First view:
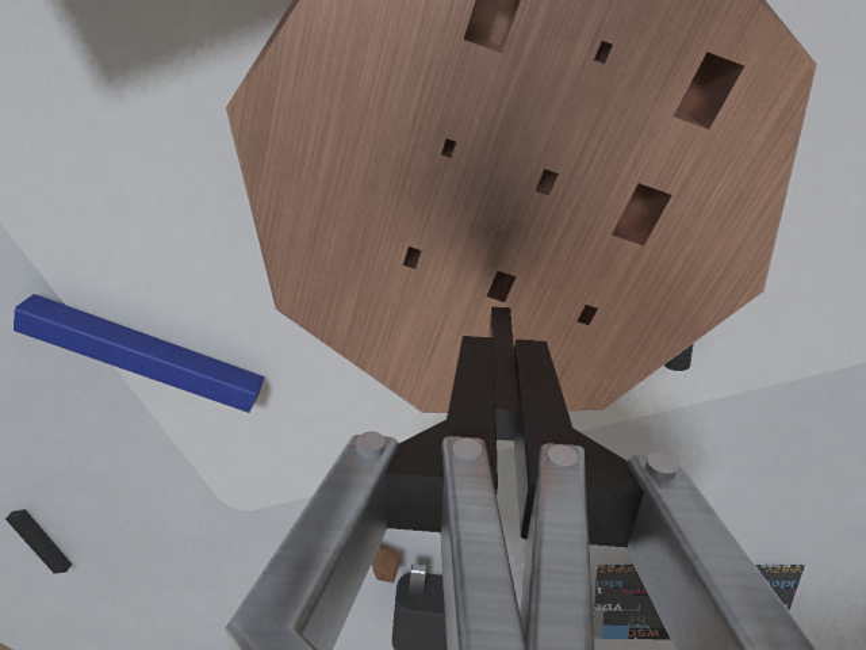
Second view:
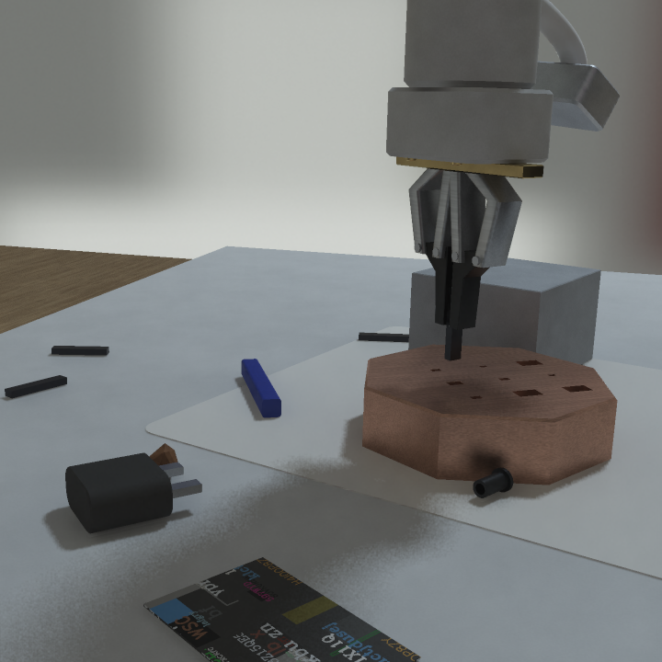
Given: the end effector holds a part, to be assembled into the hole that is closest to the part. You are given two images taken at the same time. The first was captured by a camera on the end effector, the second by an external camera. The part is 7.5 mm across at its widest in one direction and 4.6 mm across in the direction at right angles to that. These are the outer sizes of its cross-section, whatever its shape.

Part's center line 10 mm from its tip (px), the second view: (453, 340)
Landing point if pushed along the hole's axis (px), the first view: (498, 294)
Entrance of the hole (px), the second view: (455, 383)
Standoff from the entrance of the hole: 13.7 mm
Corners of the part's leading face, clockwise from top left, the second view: (444, 358), (455, 356), (460, 359), (450, 360)
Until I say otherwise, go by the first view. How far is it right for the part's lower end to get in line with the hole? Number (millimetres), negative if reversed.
0.9
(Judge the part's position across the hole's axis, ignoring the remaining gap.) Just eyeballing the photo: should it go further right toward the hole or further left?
It should go further right.
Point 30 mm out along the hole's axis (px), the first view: (505, 349)
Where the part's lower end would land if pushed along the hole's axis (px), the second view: (451, 383)
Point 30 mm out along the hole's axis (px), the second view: (458, 328)
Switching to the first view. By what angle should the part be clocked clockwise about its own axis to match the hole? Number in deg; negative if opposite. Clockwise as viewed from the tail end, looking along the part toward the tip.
16
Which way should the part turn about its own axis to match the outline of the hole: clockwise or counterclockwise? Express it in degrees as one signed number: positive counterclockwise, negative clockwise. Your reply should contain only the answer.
-16
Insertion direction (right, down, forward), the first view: [0.07, -0.51, 0.86]
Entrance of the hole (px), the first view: (501, 286)
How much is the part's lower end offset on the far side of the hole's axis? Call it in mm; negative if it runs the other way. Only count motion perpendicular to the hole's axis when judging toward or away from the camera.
2.2
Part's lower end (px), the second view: (452, 358)
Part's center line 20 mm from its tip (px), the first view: (501, 367)
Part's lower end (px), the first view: (499, 320)
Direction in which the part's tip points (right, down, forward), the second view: [-0.02, 0.97, 0.25]
